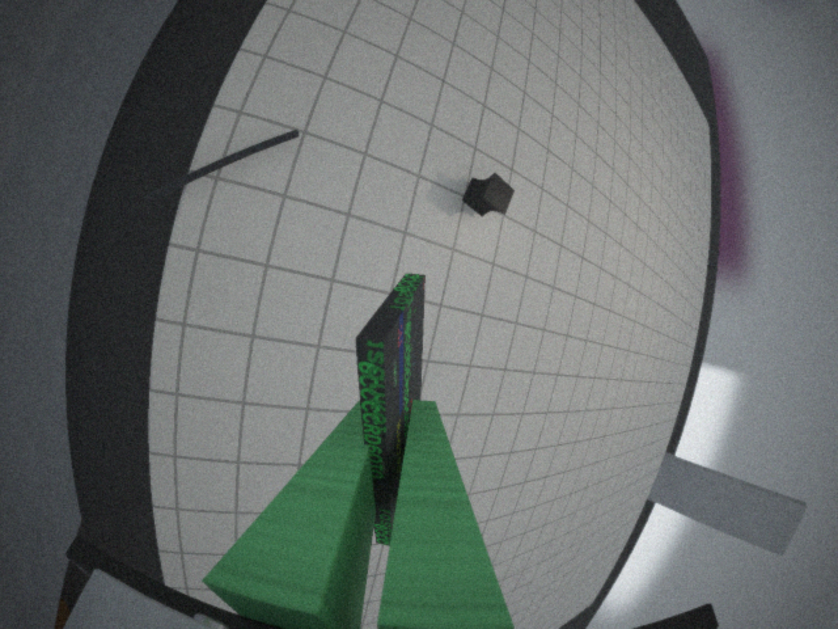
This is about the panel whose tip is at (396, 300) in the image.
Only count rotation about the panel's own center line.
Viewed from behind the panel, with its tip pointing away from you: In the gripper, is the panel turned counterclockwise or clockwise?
counterclockwise
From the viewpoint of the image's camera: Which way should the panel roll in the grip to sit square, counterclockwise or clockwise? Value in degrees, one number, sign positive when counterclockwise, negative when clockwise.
9
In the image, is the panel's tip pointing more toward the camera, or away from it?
toward
